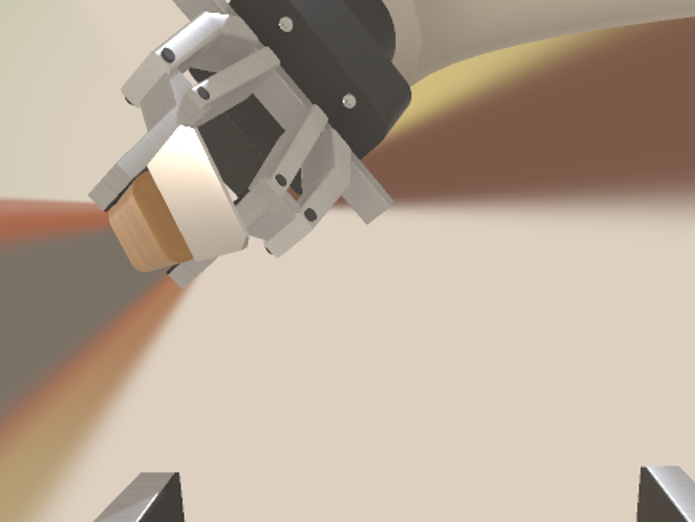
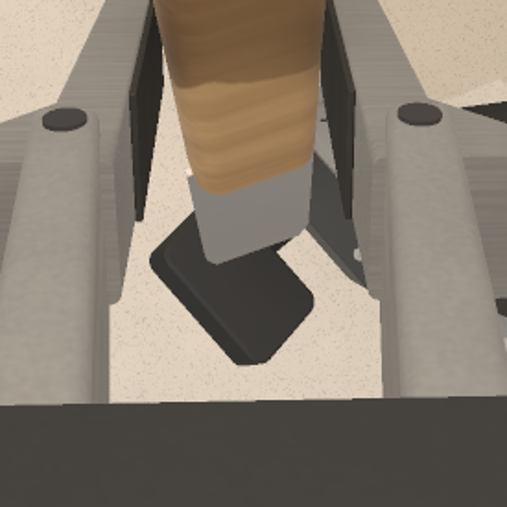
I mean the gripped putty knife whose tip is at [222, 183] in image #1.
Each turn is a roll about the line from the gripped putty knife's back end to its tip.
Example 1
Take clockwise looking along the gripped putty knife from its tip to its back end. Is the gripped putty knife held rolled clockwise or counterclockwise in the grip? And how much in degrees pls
19° clockwise

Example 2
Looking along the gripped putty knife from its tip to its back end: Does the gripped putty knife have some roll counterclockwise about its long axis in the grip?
no
